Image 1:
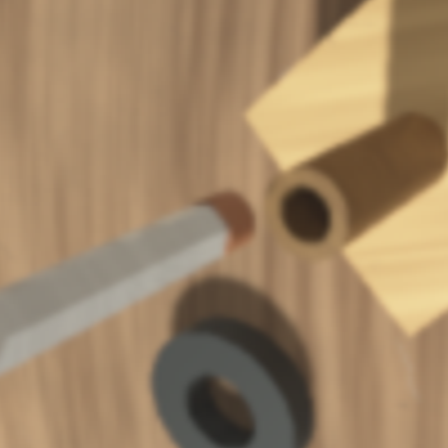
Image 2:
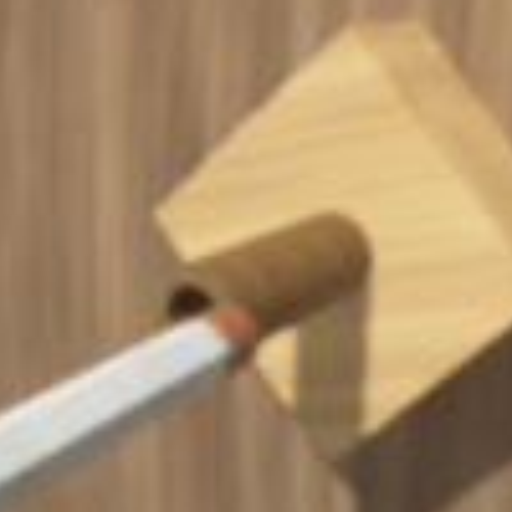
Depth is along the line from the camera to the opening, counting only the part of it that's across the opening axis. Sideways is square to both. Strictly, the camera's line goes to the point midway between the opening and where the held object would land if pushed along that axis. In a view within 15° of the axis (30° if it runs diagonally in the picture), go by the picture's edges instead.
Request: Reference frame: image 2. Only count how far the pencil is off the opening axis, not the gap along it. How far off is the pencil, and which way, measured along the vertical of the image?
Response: 4.4 mm toward the bottom

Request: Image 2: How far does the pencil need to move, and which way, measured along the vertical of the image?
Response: 4.4 mm toward the top

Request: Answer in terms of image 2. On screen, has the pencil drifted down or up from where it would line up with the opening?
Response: Down

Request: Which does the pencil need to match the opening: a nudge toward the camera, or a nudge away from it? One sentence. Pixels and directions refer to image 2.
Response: It needs a nudge away from the camera.
